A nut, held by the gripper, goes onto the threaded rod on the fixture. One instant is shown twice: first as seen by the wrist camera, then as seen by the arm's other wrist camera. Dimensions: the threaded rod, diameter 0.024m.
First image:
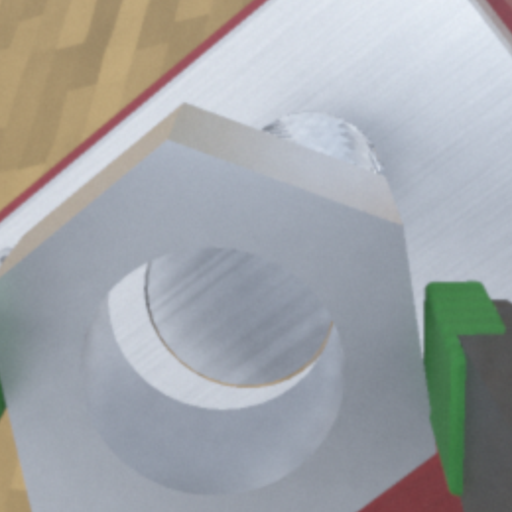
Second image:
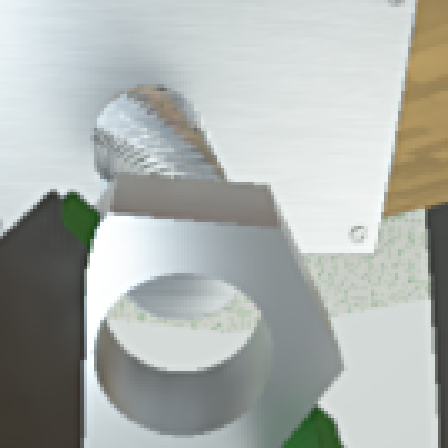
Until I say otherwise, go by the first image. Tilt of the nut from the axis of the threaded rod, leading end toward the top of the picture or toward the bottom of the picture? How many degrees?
Down, 0.8 degrees
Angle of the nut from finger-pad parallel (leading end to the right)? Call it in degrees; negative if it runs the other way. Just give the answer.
0.0
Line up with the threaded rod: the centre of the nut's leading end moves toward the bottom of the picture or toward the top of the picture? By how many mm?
Down, 2.5 mm
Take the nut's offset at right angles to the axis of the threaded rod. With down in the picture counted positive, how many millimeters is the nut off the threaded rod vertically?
-2.5 mm
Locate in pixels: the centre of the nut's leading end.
(222, 304)
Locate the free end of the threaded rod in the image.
(239, 297)
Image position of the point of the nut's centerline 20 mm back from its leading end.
(212, 373)
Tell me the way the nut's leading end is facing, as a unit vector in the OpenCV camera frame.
[-0.01, -0.25, 0.97]
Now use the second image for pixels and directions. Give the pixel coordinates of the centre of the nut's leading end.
(182, 299)
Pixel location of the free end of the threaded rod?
(185, 260)
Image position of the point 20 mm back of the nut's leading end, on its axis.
(182, 356)
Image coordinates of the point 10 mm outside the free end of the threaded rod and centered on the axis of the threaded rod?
(195, 289)
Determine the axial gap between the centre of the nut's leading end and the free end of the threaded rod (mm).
9.6 mm
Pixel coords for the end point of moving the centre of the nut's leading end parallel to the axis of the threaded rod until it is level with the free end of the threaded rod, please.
(174, 270)
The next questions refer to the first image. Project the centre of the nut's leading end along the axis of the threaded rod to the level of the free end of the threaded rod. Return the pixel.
(240, 276)
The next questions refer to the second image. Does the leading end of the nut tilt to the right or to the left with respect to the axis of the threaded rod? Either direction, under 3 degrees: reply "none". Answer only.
Right
